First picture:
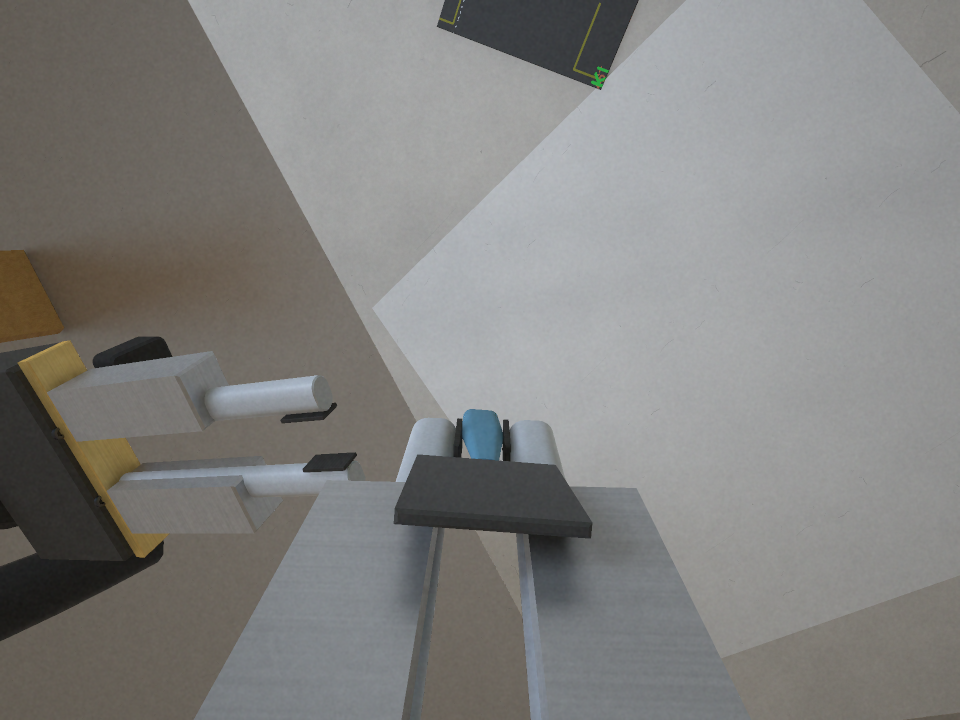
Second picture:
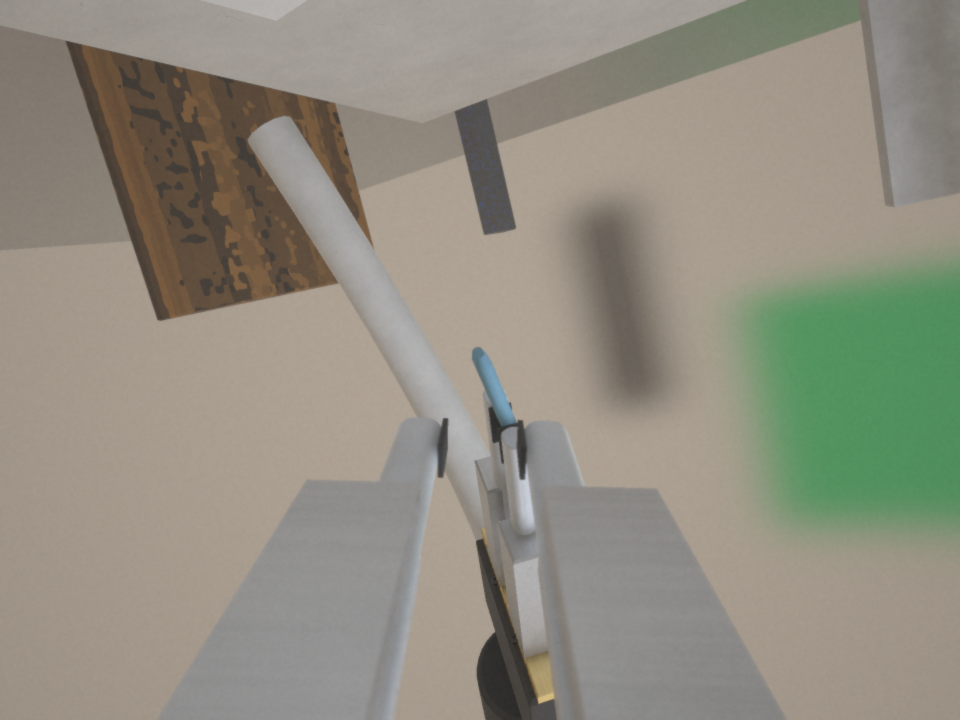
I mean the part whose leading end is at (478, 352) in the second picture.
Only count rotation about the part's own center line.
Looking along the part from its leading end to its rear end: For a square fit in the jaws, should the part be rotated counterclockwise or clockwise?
clockwise
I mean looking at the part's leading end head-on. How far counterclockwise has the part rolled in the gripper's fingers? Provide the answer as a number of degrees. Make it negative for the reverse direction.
3.2
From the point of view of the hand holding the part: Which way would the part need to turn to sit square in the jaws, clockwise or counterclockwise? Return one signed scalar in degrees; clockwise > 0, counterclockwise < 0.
-3.2
